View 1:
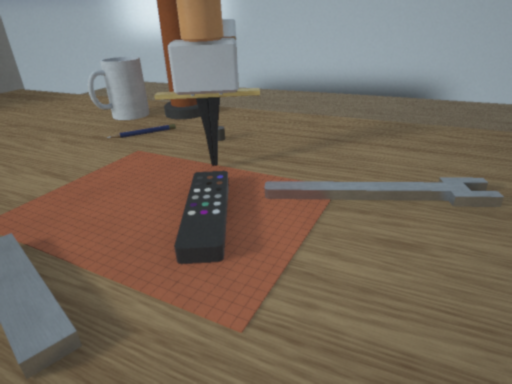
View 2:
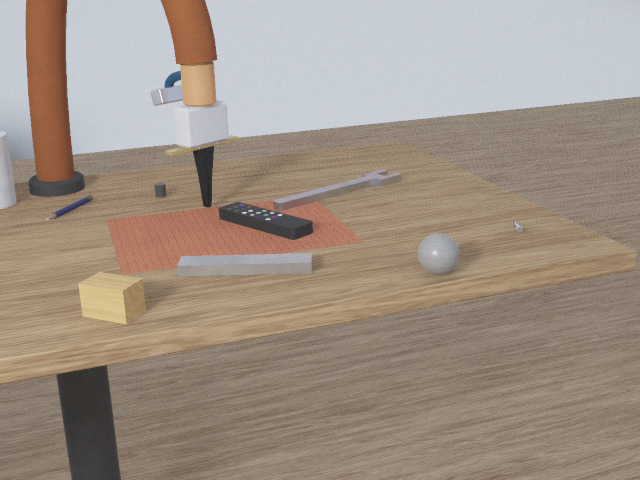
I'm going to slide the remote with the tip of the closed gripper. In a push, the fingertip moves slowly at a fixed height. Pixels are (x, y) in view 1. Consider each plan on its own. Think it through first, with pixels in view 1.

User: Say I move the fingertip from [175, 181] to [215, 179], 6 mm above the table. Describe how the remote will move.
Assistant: Center of mass: [206, 209]
Looking along the push, its line passes 77 mm left of the center of mass.
Pushing on the left turns it clockwise.
Answer: It slides, and turns clockwise by about 15° (seen from above).

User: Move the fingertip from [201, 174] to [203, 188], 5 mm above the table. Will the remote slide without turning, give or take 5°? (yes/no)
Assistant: Center of mass: [206, 209]
The line of the push goes through the center of mass.
That leaves almost no lever to turn it.
Answer: yes

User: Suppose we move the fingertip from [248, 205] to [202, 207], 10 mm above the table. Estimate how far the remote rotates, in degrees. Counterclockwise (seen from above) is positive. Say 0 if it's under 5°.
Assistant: Center of mass: [206, 209]
The line of the push goes through the center of mass.
That leaves almost no lever to turn it.
Answer: 0

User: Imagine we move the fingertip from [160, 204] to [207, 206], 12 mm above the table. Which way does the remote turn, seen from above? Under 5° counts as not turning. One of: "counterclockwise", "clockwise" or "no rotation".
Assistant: Center of mass: [206, 209]
The line of the push goes through the center of mass.
That leaves almost no lever to turn it.
Answer: no rotation

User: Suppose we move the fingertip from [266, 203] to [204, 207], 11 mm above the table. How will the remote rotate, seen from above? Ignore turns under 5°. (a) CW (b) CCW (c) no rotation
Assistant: Center of mass: [206, 209]
The line of the push goes through the center of mass.
That leaves almost no lever to turn it.
Answer: c
